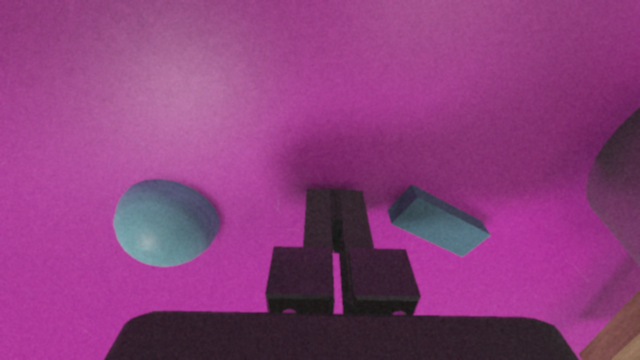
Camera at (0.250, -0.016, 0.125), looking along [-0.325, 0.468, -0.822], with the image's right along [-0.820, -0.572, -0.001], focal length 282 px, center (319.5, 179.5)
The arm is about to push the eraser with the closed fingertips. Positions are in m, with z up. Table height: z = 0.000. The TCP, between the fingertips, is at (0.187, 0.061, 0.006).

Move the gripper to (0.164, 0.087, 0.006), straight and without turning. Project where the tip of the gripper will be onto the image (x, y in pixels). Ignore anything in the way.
(338, 248)

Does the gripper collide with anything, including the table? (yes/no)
no

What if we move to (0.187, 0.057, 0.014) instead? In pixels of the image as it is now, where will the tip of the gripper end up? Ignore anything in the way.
(338, 209)

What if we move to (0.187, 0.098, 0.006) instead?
(297, 244)

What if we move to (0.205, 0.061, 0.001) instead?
(307, 184)
